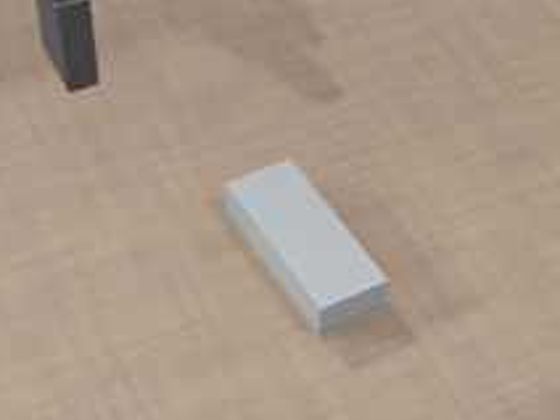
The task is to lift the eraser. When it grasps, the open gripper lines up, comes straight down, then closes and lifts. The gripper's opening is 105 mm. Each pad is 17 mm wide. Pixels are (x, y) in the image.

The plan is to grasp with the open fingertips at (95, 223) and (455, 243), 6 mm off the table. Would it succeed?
Yes.
